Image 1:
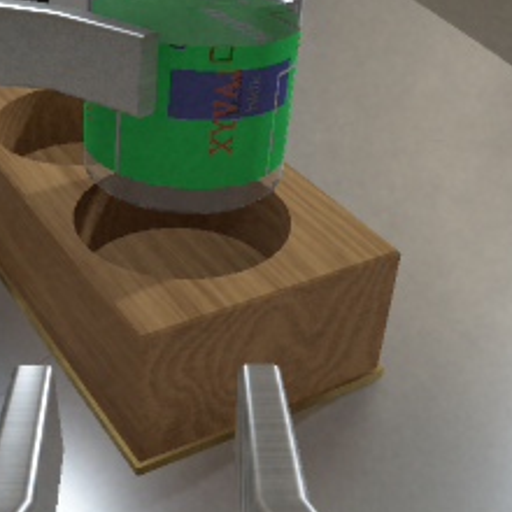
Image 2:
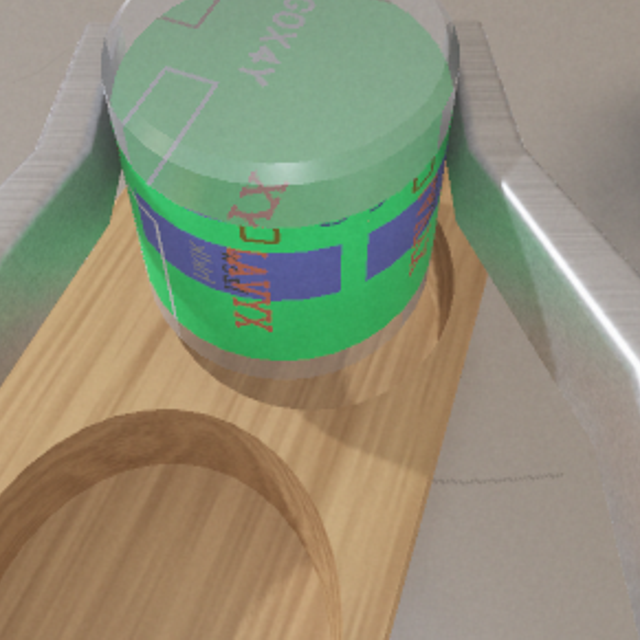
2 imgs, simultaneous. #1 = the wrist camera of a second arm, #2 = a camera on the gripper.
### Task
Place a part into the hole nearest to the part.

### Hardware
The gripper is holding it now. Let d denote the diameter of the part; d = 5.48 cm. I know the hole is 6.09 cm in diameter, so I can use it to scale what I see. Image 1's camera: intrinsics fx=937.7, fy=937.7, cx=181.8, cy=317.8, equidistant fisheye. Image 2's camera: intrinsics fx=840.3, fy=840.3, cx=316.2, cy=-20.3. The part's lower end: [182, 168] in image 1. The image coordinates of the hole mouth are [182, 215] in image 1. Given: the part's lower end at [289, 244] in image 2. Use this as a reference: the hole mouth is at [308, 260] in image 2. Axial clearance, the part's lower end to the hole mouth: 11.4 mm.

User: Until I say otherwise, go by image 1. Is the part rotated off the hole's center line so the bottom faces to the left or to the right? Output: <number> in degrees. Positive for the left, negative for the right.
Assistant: 2
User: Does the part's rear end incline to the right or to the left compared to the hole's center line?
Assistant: right
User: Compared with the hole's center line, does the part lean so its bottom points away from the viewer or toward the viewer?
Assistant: toward
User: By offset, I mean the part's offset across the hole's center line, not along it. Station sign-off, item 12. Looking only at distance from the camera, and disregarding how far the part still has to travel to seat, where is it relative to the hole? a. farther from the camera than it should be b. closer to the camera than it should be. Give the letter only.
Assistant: a
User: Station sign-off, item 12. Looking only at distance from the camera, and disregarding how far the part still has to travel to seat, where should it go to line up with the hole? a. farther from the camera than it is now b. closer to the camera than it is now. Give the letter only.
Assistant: b
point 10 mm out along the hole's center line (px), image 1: [183, 184]
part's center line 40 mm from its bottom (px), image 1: [192, 32]
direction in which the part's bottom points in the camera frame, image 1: [-0.07, 0.81, 0.58]
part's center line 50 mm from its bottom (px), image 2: [282, 63]
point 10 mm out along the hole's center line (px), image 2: [310, 232]
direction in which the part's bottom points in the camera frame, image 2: [0.00, 0.77, 0.63]
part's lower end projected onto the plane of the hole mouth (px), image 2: [287, 276]
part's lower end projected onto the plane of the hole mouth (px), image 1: [180, 203]
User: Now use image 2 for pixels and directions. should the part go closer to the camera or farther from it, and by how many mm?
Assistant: farther from the camera, 4.2 mm
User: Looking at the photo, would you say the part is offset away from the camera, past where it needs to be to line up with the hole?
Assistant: No
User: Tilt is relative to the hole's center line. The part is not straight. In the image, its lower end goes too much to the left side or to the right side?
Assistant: right
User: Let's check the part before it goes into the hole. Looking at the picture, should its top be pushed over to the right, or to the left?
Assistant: Right
